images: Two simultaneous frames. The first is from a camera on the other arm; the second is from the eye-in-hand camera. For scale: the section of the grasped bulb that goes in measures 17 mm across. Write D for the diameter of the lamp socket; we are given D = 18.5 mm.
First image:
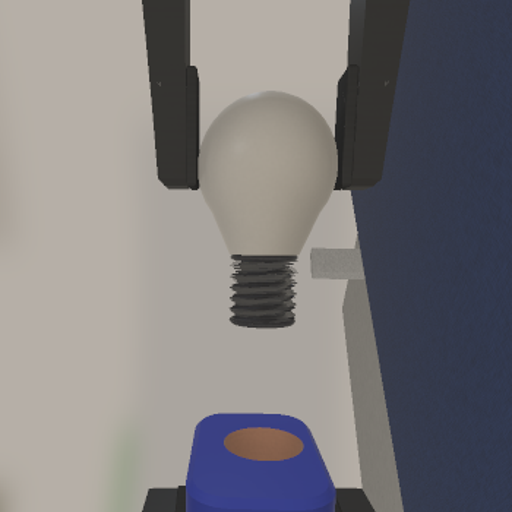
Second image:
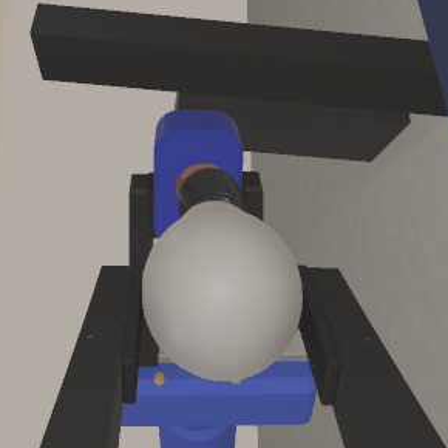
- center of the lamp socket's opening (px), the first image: (263, 442)
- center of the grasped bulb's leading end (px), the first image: (262, 322)
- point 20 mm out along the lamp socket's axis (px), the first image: (265, 359)
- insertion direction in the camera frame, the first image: [-0.01, 0.98, 0.20]
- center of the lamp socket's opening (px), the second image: (203, 188)
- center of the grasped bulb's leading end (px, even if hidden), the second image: (209, 192)
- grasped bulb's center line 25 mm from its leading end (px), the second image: (216, 251)
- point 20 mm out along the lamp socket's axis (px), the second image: (206, 223)
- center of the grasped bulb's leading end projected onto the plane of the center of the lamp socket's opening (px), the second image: (204, 149)
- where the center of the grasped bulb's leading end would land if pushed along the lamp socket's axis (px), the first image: (259, 420)
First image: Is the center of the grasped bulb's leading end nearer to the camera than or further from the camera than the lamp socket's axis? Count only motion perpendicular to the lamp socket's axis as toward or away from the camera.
further
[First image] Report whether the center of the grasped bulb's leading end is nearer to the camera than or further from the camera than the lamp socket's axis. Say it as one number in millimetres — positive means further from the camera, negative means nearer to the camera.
14
